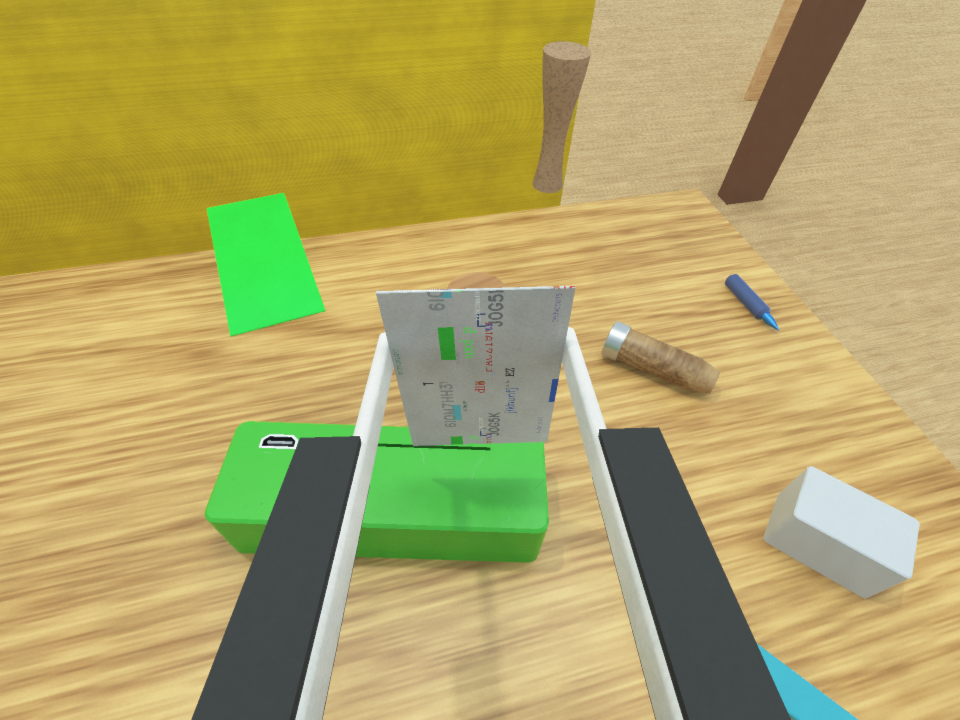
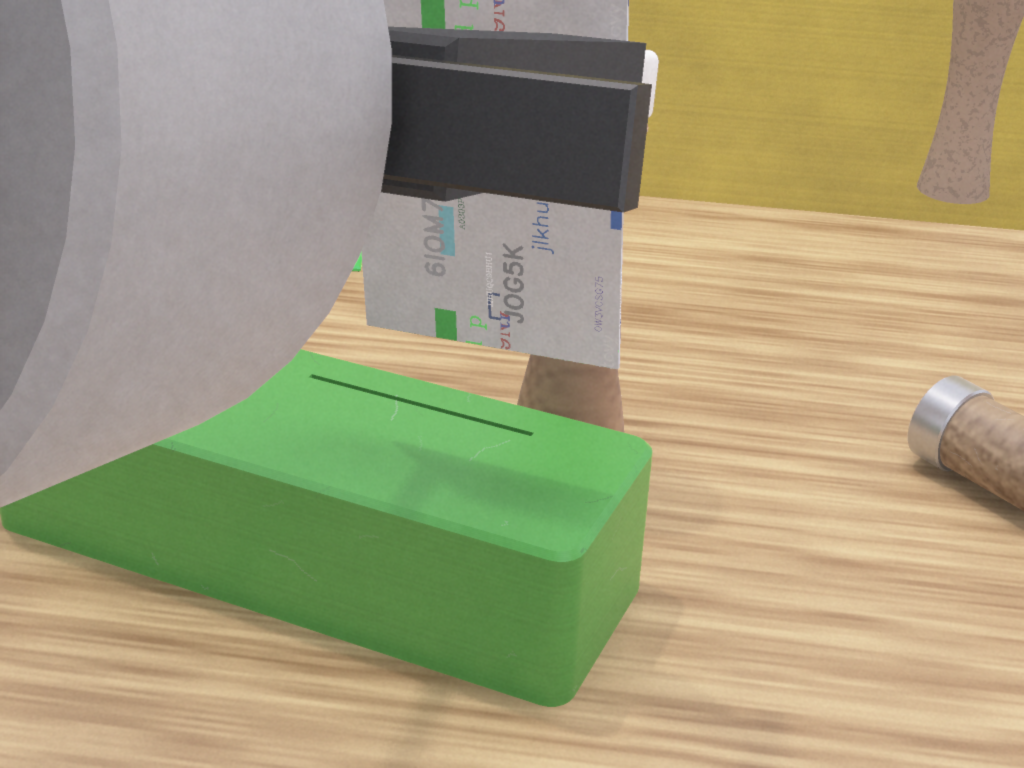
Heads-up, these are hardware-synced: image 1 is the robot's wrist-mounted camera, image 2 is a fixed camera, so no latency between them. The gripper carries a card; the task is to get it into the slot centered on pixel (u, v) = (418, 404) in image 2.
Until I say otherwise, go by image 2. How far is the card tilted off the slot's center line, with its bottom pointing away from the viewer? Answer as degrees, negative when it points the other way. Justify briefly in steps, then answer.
Bottom at [489, 346]
50 mm back along its center line: [483, 107]
If it were straight, that would be at [498, 106]
The difference has a component of 0.8 px toward the viewer
At about 1.87 px/mm, that's 0.8 / 1.87 = 0.4 mm
Its back end leans asin(0.4 / 50) = 0° that way
Answer: 0
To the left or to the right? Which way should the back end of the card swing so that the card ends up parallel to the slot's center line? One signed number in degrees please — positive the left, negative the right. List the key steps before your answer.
Bottom at [489, 346]
50 mm back along its center line: [483, 107]
If it were straight, that would be at [498, 106]
The difference has a component of 14.5 px to the left
At about 5.46 px/mm, that's 14.5 / 5.46 = 2.7 mm
Its back end leans asin(2.7 / 50) = 3° that way, so its bottom points to the right
Answer: -3
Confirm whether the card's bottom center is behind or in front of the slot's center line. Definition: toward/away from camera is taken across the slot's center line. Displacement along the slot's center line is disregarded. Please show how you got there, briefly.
Image 2: bottom at [489, 346], slot at [418, 404]
Image 1: bottom at [480, 443], slot at [430, 446]
Let g be the gap along the axis, d the offset away from image 2's camera, and s the offset to the right in image 2
s ≈ 14.7 mm
In image 2 it looks 11.7 mm out along the axis: 0.86 g + 0.51 d - 0.01 s = 11.7
In image 1 it looks -0.6 mm out along the axis: 0.5 g + 0.83 d + 0.24 s = -0.6
Solving: g = 26.0 mm, d = -20.6 mm
Answer: in front
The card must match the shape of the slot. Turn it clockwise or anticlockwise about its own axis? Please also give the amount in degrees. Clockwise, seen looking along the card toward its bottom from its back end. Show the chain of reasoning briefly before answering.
Across its bottom, its midline runs from [373, 326] to [612, 367]
Matched to the slot, that would run from [376, 323] to [610, 370]
So it's rolled about 3° anticlockwise
Answer: clockwise, 3°
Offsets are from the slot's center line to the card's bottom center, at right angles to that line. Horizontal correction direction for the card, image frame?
left
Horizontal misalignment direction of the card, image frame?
right
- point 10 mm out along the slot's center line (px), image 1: [429, 435]
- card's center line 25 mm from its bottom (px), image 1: [479, 409]
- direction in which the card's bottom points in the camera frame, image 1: [0.01, 0.61, 0.79]
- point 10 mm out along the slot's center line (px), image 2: [418, 364]
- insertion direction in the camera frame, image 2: [-0.04, 0.87, 0.50]
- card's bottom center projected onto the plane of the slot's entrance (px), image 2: [485, 456]
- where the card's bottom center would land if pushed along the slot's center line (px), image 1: [478, 473]
